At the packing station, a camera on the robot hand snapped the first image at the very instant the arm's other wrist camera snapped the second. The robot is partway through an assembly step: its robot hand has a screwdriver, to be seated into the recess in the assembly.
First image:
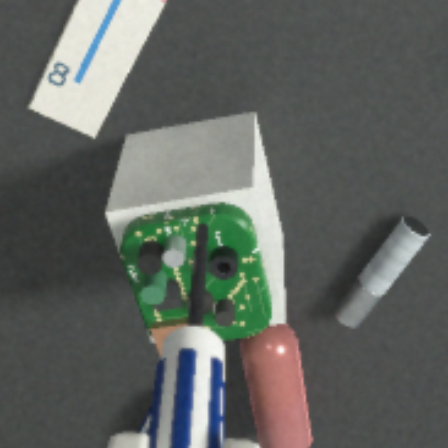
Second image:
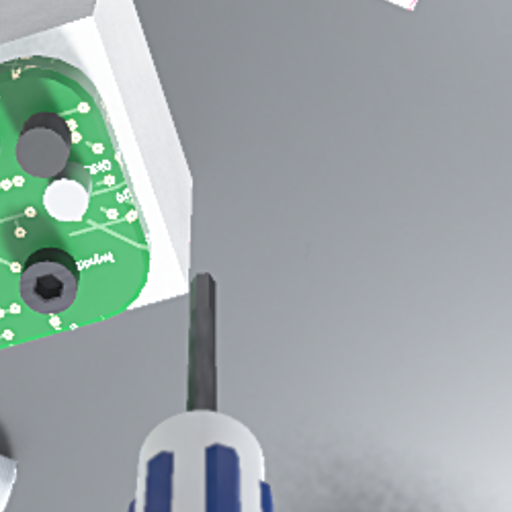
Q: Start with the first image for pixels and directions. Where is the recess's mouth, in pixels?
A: (223, 268)
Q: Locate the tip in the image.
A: (202, 227)
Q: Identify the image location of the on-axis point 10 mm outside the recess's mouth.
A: (221, 291)
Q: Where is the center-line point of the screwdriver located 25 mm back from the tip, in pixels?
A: (197, 292)
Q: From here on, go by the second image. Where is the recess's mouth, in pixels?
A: (48, 288)
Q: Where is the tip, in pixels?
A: (203, 282)
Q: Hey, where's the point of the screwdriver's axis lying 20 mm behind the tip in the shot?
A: (202, 357)
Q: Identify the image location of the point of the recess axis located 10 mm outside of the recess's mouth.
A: (40, 320)
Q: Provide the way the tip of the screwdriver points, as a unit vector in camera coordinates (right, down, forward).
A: [0.01, -0.47, 0.88]
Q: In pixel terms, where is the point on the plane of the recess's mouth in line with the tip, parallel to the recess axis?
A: (203, 245)
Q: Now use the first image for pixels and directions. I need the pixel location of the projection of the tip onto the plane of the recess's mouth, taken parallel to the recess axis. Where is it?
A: (205, 200)
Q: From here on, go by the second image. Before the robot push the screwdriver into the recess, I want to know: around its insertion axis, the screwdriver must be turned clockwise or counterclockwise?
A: Counterclockwise
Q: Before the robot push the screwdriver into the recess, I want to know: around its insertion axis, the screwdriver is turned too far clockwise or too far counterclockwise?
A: Too far clockwise
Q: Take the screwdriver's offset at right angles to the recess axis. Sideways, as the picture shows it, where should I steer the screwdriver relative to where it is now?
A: Further left
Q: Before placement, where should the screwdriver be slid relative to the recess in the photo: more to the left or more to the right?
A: It should be slid more to the left.
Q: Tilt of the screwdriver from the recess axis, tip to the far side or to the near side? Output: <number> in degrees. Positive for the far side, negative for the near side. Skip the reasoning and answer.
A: -1
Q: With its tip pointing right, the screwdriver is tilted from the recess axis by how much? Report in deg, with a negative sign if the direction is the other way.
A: 0
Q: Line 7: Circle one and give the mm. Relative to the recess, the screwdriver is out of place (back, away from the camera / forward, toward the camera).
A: Forward, toward the camera, 9 mm
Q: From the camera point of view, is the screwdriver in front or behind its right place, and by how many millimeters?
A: In front, 9 mm
